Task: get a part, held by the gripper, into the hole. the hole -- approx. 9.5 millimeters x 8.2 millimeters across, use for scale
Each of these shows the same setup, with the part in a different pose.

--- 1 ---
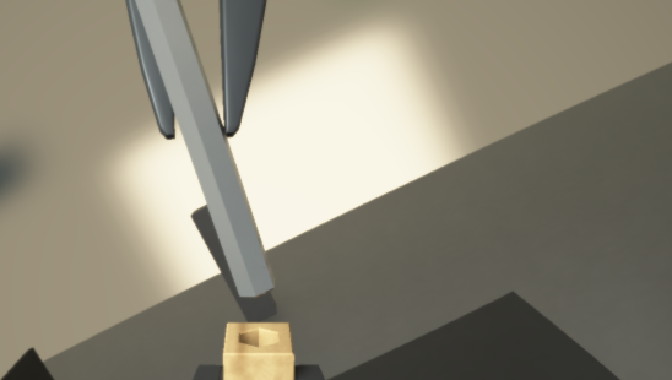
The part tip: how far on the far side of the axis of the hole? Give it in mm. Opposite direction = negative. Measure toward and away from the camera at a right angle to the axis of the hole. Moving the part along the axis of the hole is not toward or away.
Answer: 4.5
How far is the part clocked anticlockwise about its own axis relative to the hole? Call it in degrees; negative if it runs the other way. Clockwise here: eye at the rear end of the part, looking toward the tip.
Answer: -5
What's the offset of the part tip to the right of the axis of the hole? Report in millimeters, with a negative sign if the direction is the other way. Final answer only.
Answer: -0.1
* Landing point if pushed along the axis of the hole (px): [258, 328]
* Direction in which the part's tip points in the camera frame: [0.31, 0.88, 0.36]

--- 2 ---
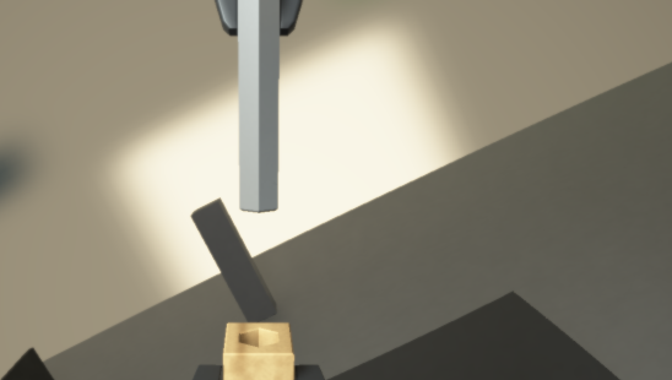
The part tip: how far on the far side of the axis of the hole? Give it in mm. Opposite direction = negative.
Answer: 0.0
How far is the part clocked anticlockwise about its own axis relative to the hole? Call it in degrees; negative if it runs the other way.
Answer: 0
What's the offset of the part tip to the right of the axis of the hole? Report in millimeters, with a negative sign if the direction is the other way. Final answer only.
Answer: 0.0
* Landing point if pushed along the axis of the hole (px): [258, 337]
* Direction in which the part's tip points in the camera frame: [0.00, 0.93, 0.36]

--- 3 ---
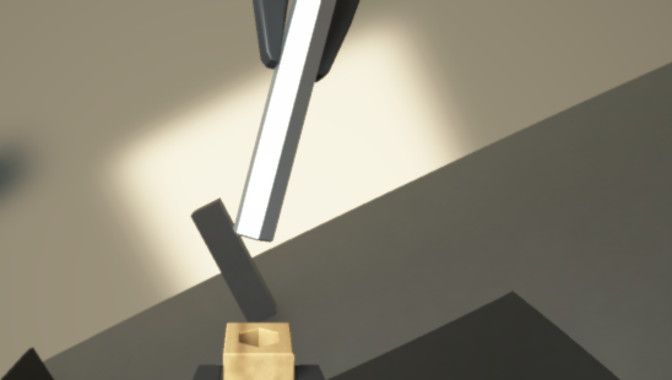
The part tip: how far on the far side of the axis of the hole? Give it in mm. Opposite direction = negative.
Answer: 0.4
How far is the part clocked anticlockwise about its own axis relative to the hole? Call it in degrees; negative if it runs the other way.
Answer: 12
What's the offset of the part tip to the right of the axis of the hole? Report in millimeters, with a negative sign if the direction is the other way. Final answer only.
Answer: -1.3
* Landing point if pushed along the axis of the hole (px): [252, 336]
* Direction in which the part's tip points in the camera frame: [-0.25, 0.95, 0.21]

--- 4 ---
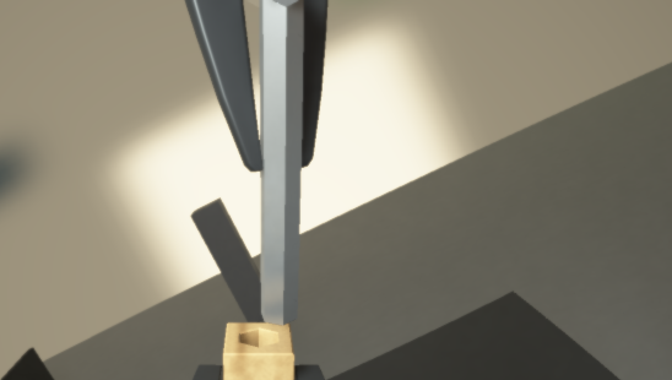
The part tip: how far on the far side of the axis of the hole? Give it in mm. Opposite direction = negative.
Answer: 9.6
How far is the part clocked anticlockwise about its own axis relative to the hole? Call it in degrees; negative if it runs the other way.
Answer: 10
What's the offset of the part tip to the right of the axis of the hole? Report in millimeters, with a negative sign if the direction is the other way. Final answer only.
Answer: 4.6
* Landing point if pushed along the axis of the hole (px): [278, 319]
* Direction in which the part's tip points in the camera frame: [0.01, 0.87, 0.49]

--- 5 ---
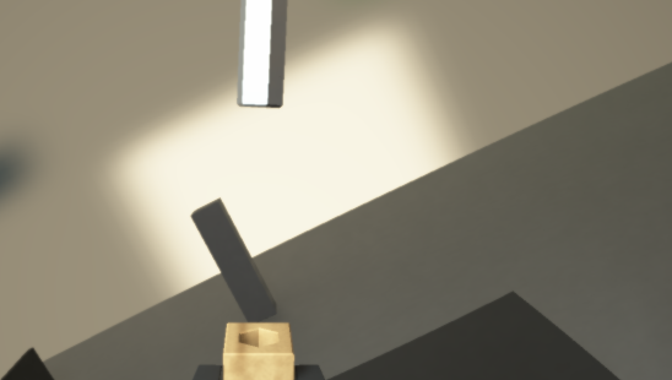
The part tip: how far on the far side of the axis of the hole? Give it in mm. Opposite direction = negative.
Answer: -3.8
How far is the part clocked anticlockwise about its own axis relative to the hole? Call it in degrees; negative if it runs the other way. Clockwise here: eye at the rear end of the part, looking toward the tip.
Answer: 16
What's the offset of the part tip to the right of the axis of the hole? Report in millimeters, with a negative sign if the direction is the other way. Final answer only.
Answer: 0.2
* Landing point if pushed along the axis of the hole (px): [259, 344]
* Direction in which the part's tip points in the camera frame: [-0.04, 0.95, 0.30]
